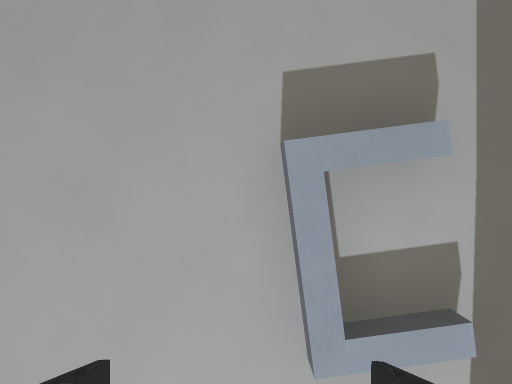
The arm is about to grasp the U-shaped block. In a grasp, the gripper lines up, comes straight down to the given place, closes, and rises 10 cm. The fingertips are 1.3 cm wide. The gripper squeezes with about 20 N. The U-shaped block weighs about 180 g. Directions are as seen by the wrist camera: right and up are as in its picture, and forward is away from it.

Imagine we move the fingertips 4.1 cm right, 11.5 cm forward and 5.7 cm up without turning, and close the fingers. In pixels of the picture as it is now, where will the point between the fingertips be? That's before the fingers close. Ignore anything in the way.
[311, 212]

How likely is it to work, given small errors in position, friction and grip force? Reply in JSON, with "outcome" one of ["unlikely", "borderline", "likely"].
{"outcome": "likely"}
